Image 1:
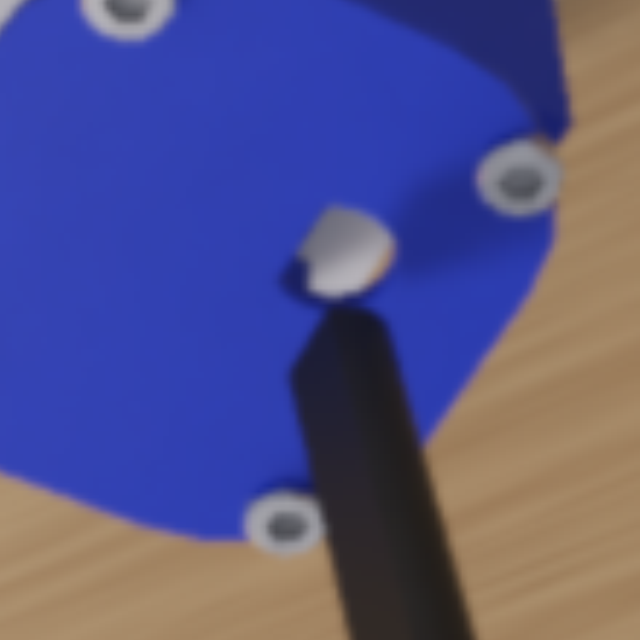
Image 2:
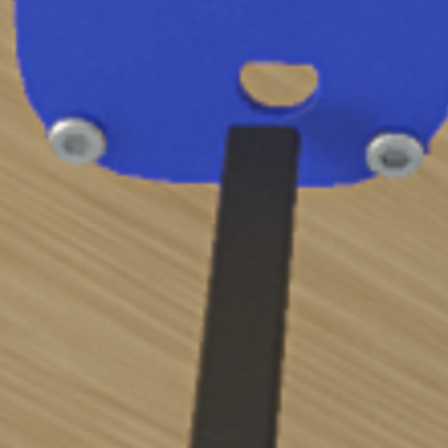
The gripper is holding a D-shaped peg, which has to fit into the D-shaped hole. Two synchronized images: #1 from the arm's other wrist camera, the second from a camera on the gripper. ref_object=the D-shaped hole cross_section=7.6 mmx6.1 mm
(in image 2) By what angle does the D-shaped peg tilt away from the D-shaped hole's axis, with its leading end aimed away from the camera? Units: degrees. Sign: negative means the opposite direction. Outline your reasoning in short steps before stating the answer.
Leading end at (263, 136)
30 mm back along its center line: (235, 421)
If it were straight, that would be at (245, 372)
The difference has a component of 55.4 px farther from the camera
At about 9.04 px/mm, that's 55.4 / 9.04 = 6.1 mm
Its rear end leans asin(6.1 / 30) = 12° that way, so its leading end points closer to the camera
Answer: -12
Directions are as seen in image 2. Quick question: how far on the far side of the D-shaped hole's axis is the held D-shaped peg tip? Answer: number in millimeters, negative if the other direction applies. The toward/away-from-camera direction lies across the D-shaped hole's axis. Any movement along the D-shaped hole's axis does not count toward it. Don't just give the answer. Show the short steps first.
Image 2: leading end at (263, 136), D-shaped hole at (278, 85)
Image 1: leading end at (335, 343), D-shaped hole at (335, 259)
Let g be the gap along the axis, d the offset away from image 2's camera, and s the offset to the right in image 2
s ≈ -1.1 mm
In image 2 it looks 4.7 mm out along the axis: 0.59 g + 0.81 d = 4.7
In image 1 it looks -0.1 mm across the axis (right is positive): 0.86 d + 0.51 s = -0.1
Solving: g = 7.2 mm, d = 0.5 mm
Answer: 0.5
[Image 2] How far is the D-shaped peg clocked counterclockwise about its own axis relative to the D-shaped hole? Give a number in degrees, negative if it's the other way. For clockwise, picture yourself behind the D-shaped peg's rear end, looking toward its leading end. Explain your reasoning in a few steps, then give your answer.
Across its leading end, its midline runs from (225, 135) to (301, 137)
Matched to the D-shaped hole, that would run from (225, 133) to (301, 138)
So it's rolled about 3° counterclockwise
Answer: 3
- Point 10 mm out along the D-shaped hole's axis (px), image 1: (335, 353)
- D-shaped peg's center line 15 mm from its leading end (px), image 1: (380, 520)
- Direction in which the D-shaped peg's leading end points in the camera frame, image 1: [-0.28, -0.59, 0.76]
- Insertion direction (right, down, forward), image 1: [-0.13, -0.49, 0.86]
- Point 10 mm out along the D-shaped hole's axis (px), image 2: (274, 150)
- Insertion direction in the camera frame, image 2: [0.04, -0.55, 0.84]
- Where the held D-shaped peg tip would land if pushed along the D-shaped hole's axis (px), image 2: (267, 89)
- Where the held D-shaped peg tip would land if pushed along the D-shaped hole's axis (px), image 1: (334, 275)
